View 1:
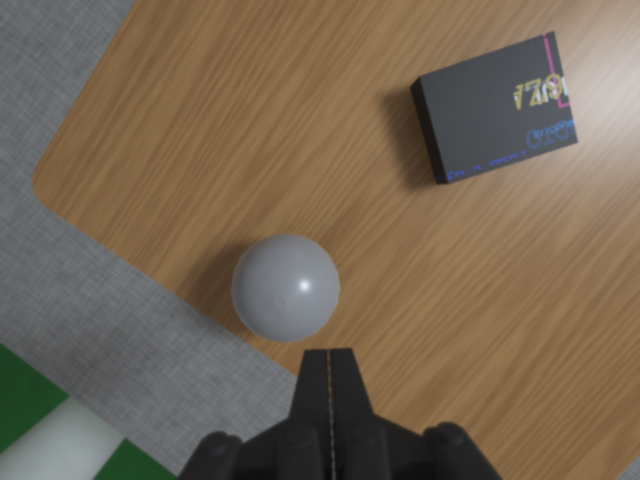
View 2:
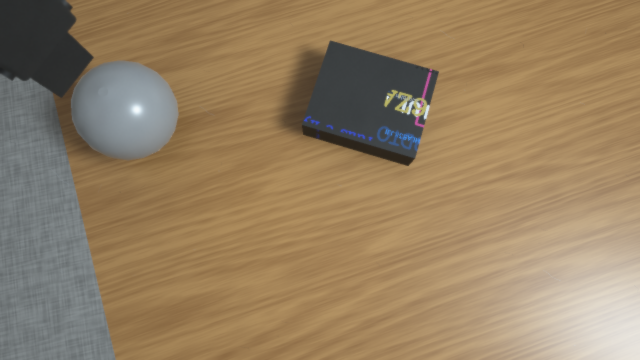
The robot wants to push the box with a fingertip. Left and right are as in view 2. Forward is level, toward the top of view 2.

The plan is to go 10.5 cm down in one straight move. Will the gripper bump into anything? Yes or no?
Yes
